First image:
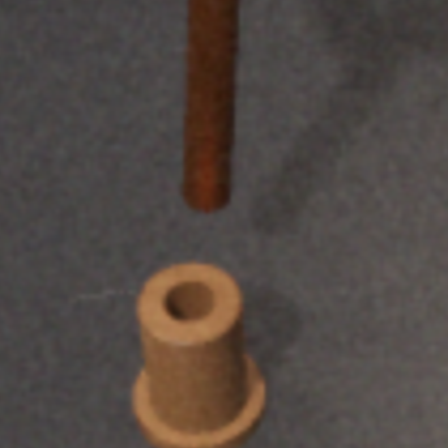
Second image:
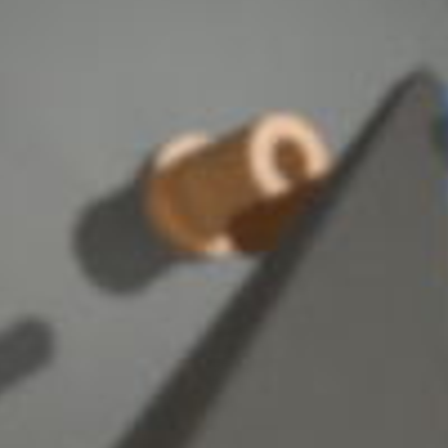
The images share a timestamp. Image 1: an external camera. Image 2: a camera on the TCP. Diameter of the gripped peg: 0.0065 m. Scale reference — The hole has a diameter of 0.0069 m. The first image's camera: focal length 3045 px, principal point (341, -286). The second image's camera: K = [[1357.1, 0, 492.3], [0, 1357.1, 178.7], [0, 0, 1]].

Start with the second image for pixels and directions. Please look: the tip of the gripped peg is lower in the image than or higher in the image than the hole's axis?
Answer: lower
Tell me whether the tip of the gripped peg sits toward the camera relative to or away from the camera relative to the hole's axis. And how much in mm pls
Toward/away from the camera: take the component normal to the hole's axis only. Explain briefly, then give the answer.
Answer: The second image: tip at (247, 234), hole at (290, 160)
The first image: tip at (206, 194), hole at (189, 301)
Let g be the gap along the axis, d the offset away from the second image's camera, and s the offset downward in the second image
s ≈ 7.0 mm
In the second image it looks -8.4 mm out along the axis: 0.69 g + 0.72 d - 0.02 s = -8.4
In the first image it looks 13.6 mm out along the axis: 0.64 g - 0.59 d + 0.5 s = 13.6
Solving: g = 2.8 mm, d = -14.1 mm
Answer: toward, 14.1 mm
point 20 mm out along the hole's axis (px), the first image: (178, 198)
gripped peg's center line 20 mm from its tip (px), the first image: (210, 84)
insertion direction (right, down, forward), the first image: [0.04, 0.77, 0.64]
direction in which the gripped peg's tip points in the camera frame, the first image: [-0.05, 0.80, 0.60]
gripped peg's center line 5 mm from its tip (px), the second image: (269, 224)
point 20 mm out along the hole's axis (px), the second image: (393, 118)
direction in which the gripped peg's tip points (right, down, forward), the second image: [-0.66, 0.27, 0.70]
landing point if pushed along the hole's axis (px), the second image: (233, 239)
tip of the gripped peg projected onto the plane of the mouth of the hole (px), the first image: (208, 208)
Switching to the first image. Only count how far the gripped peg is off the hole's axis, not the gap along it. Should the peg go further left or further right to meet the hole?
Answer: left
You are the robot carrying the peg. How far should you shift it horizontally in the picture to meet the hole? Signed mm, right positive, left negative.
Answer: -3.6 mm
